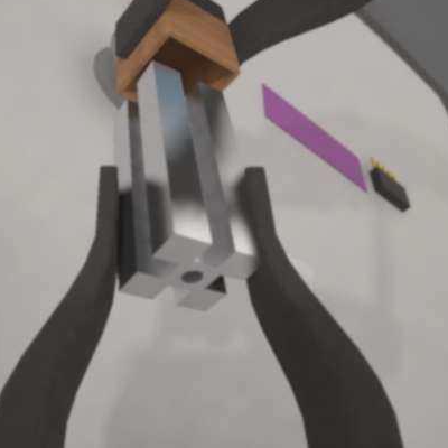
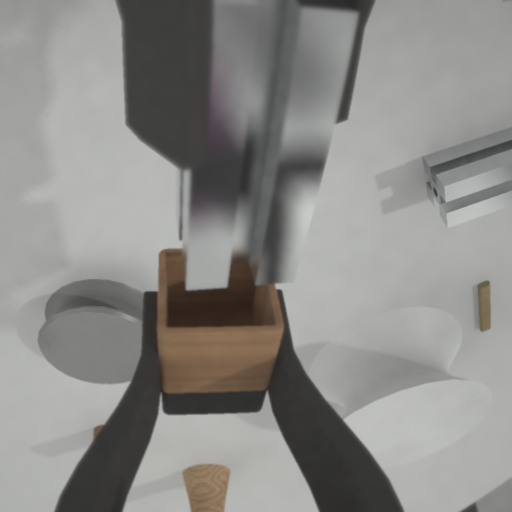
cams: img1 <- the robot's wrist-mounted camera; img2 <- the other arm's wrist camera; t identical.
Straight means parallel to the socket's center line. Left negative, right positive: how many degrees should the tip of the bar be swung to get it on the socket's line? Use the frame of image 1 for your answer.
2°
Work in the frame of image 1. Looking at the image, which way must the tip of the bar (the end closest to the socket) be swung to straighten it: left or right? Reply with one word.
right
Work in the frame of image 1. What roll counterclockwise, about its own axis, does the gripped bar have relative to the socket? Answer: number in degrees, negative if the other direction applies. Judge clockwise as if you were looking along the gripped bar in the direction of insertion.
5
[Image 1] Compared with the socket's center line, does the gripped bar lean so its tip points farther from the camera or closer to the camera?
farther
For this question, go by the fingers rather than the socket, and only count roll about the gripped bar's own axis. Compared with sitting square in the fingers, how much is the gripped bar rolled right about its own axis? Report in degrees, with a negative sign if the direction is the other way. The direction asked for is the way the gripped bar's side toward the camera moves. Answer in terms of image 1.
29
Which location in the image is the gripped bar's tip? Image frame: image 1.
(167, 105)
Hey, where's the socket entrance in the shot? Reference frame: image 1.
(178, 82)
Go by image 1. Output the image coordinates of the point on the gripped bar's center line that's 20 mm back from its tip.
(175, 162)
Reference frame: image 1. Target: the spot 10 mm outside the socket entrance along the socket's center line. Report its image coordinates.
(182, 107)
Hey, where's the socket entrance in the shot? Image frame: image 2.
(217, 286)
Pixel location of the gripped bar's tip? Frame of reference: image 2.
(231, 247)
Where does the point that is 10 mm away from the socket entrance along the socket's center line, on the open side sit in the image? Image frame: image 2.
(220, 249)
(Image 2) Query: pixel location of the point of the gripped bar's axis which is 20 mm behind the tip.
(242, 162)
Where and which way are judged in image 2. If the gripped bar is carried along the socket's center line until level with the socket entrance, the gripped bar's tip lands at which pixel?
(228, 277)
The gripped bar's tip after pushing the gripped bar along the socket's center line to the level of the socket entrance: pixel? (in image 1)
(165, 84)
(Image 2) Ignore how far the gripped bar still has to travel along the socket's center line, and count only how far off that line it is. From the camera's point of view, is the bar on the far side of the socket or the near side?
The far side
